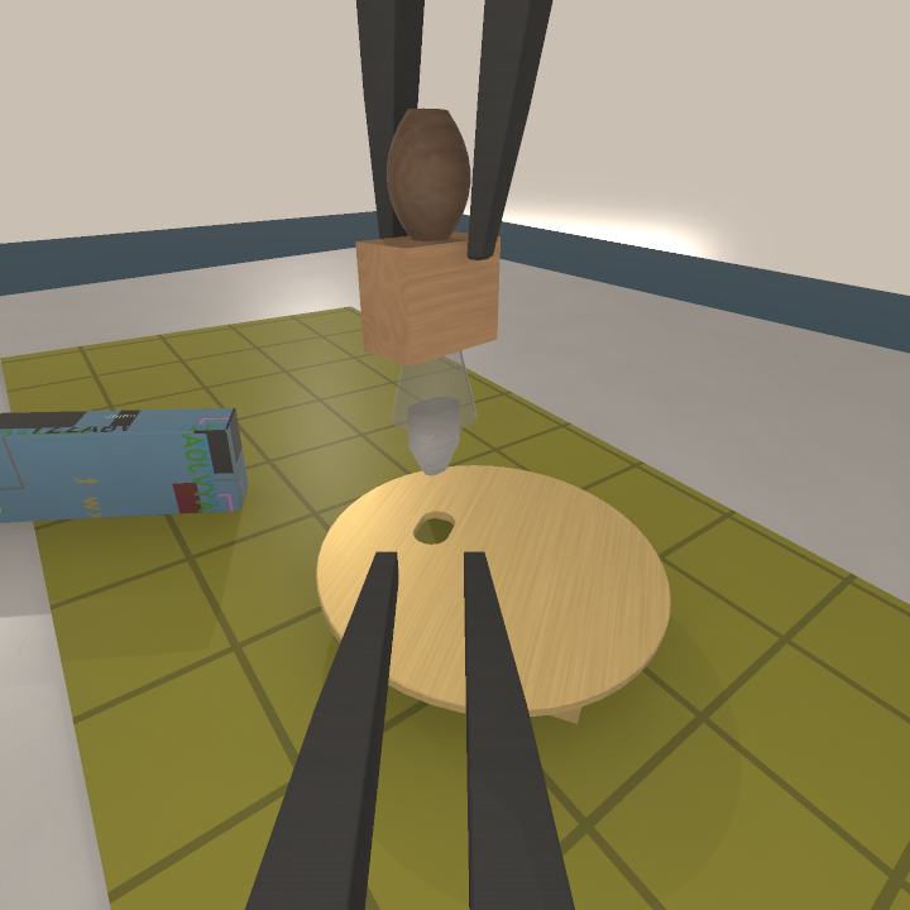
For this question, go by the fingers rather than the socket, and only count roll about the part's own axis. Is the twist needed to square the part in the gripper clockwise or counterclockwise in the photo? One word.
counterclockwise
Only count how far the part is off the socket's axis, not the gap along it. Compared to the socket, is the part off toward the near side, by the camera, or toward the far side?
Toward the near side, 6.7 mm.
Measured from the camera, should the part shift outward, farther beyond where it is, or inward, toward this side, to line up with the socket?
Outward
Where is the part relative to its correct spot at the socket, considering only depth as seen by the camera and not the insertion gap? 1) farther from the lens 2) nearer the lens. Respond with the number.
2
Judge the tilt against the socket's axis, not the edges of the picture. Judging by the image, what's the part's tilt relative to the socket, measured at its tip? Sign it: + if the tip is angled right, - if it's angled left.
3°
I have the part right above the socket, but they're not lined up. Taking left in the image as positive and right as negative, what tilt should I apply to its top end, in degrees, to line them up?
-3°
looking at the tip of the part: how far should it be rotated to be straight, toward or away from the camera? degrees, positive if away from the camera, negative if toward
+3°
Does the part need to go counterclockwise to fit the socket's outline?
Yes
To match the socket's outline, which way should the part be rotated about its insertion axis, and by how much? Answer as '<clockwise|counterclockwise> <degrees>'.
counterclockwise 26
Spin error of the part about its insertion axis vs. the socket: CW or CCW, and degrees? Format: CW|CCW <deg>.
CW 26
